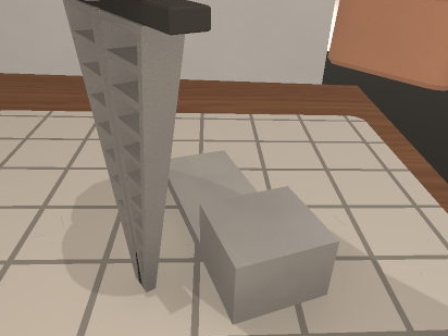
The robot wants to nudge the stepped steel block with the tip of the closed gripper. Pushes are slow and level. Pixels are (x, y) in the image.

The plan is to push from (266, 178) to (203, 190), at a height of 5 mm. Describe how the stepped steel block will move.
It slides, and turns counterclockwise by about 25° (seen from above).

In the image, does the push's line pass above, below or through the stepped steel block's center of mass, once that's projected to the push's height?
Above it

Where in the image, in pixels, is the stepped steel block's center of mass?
(242, 226)
